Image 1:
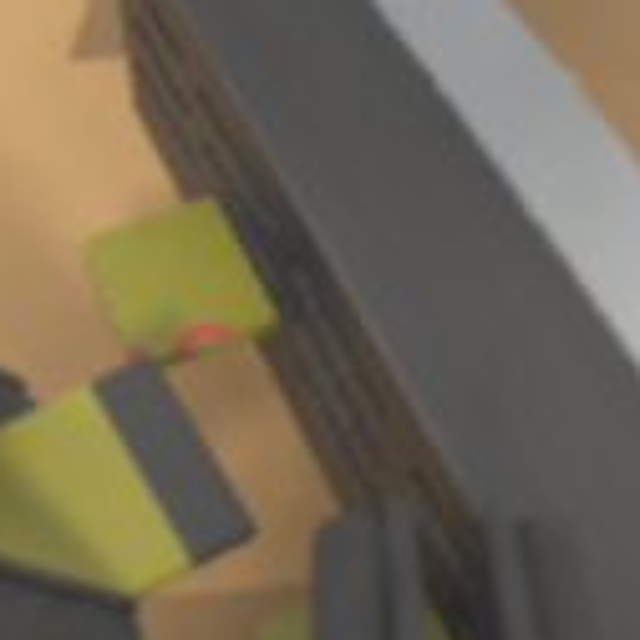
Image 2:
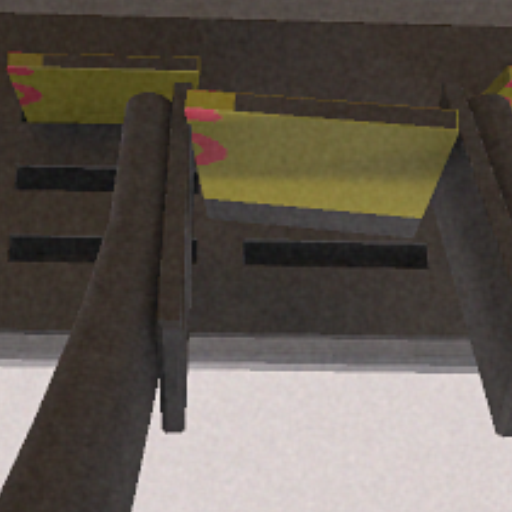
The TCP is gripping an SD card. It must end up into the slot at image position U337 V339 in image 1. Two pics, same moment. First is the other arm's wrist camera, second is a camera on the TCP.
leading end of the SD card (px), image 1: (202, 440)
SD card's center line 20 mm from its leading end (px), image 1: (32, 529)
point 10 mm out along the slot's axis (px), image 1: (252, 368)
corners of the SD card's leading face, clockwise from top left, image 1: (149, 350), (257, 526), (259, 534), (152, 360)
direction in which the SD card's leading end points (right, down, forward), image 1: [0.87, -0.46, 0.18]
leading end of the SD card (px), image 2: (309, 220)
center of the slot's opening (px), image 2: (336, 254)
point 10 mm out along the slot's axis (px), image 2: (350, 238)
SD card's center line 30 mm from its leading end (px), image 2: (319, 118)
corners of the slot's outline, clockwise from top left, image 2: (244, 240), (426, 244), (428, 267), (244, 264)
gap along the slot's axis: 18.2 mm
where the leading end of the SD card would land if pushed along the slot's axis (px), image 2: (290, 250)
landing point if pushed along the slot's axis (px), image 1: (361, 384)

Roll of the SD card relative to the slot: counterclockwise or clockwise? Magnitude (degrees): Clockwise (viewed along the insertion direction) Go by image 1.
clockwise, 6.2°

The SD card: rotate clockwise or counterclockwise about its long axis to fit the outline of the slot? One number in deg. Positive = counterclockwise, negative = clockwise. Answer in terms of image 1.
+6.2

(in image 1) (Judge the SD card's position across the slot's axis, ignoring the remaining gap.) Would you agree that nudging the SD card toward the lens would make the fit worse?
Yes

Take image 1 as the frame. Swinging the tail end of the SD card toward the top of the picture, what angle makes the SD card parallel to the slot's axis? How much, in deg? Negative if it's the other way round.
+8.2

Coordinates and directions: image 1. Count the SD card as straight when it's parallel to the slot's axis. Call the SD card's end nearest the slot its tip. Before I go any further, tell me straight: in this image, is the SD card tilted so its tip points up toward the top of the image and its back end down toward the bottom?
Yes

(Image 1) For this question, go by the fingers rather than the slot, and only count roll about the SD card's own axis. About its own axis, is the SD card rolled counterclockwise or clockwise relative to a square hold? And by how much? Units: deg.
clockwise, 6.2°
